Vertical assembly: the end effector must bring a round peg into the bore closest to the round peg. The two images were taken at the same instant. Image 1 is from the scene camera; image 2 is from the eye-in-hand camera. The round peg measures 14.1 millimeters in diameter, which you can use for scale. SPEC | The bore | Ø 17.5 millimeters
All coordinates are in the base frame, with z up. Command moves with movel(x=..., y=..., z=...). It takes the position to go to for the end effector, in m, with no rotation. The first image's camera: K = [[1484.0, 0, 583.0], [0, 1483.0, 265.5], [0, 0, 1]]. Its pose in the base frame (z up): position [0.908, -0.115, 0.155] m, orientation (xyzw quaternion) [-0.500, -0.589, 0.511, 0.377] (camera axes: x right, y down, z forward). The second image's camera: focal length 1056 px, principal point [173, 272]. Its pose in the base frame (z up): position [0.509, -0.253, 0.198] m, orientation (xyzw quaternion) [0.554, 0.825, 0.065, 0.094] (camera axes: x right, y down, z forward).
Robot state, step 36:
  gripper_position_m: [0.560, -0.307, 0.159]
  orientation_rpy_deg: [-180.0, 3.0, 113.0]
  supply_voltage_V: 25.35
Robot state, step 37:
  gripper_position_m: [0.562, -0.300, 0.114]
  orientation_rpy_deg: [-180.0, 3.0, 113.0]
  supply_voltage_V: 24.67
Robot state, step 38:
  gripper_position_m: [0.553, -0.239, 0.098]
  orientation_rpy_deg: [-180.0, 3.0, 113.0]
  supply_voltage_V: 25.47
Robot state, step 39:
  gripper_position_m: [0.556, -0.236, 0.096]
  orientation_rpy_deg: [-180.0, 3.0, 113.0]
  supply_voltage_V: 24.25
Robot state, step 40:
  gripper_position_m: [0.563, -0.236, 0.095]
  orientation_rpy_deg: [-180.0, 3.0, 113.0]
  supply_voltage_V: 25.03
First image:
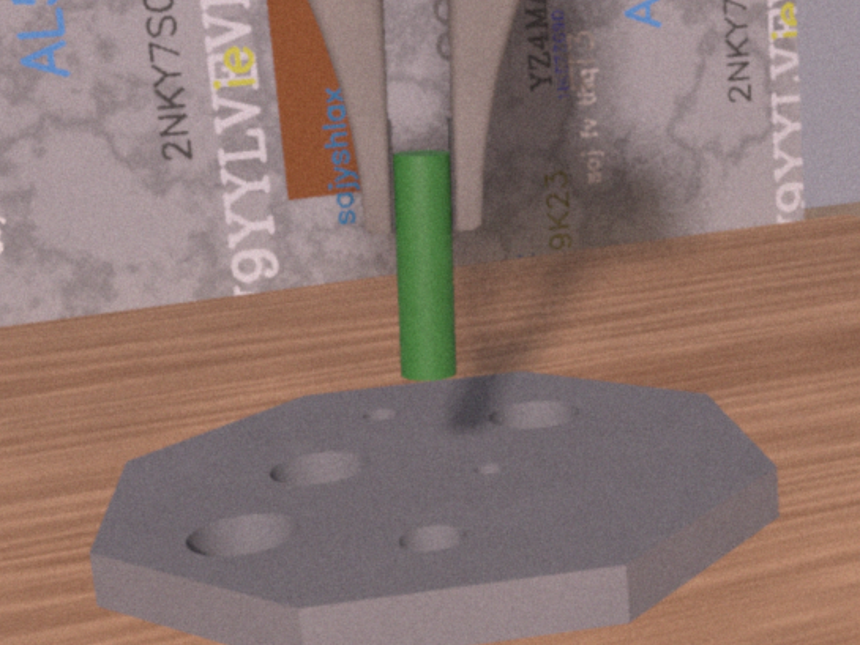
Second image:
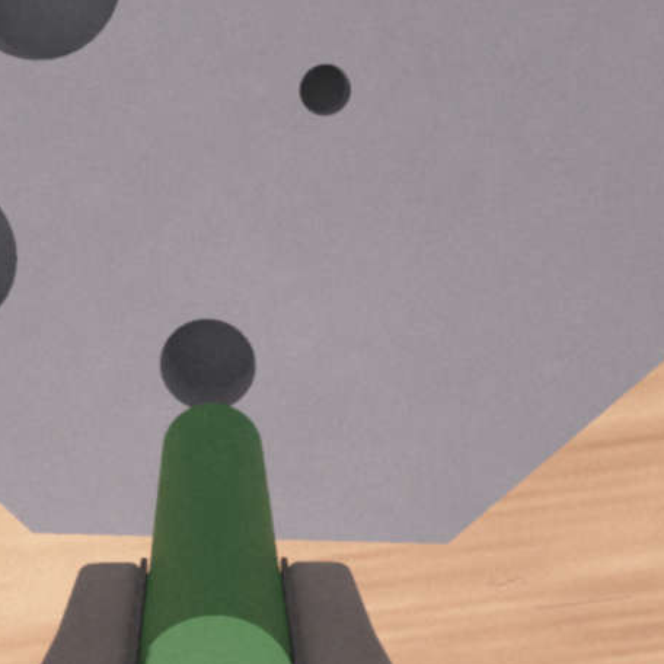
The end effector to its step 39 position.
movel(x=0.556, y=-0.236, z=0.096)
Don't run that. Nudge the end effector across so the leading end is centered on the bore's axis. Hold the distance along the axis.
movel(x=0.565, y=-0.238, z=0.095)
